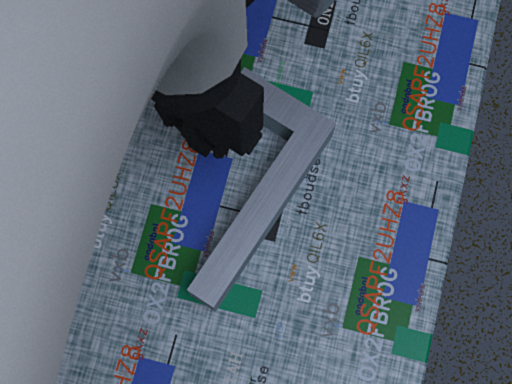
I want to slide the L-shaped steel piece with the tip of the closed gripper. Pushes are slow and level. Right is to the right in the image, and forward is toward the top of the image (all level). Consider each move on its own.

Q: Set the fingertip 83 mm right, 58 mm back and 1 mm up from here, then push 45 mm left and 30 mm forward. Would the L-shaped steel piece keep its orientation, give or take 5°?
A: Yes.

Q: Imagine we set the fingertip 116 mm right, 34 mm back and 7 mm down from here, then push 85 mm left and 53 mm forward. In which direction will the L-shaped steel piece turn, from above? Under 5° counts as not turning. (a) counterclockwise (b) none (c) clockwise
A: a

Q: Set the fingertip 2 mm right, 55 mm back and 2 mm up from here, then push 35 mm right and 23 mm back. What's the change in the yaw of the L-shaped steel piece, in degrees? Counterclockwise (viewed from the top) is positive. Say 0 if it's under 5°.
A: 20

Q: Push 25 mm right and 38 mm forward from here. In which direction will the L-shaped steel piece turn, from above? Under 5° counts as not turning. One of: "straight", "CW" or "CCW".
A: CW

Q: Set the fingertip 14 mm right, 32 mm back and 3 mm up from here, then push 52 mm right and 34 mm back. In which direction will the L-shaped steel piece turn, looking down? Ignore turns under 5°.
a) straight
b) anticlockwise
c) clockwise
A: b

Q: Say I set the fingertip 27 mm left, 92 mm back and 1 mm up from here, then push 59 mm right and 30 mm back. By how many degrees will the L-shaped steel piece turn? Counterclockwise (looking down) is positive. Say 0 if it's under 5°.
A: 25

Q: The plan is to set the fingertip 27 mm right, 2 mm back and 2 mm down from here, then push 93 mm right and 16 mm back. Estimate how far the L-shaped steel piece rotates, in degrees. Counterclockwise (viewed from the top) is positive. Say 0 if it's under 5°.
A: -40

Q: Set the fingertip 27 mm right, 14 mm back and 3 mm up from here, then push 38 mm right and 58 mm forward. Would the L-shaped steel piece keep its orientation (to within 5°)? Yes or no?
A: No
